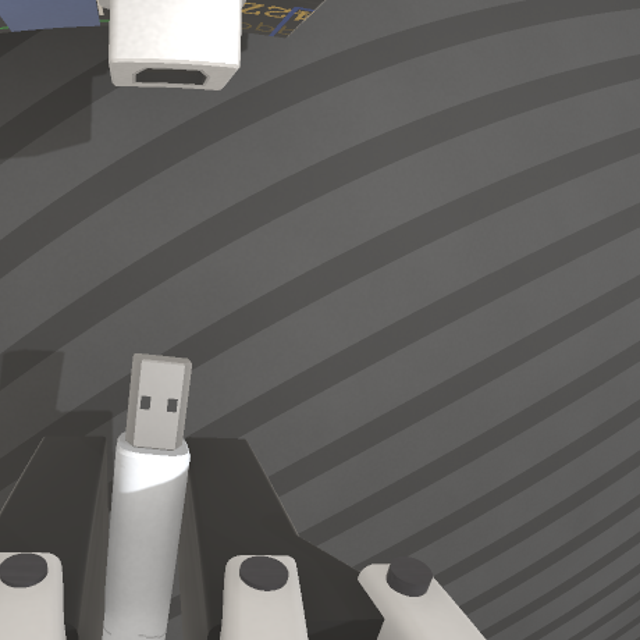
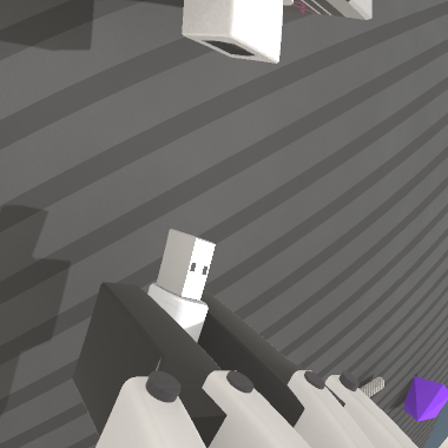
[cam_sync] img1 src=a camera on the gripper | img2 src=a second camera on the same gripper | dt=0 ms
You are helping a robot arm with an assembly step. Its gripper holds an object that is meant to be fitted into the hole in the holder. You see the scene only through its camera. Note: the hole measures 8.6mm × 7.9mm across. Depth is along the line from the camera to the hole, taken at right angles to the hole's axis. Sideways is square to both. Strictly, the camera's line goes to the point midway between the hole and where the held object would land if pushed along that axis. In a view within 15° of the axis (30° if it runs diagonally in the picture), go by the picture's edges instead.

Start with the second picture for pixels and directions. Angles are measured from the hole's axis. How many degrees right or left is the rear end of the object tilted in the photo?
2.7° right.
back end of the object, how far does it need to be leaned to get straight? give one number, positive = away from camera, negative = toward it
+10.1°
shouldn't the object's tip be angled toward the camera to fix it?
yes
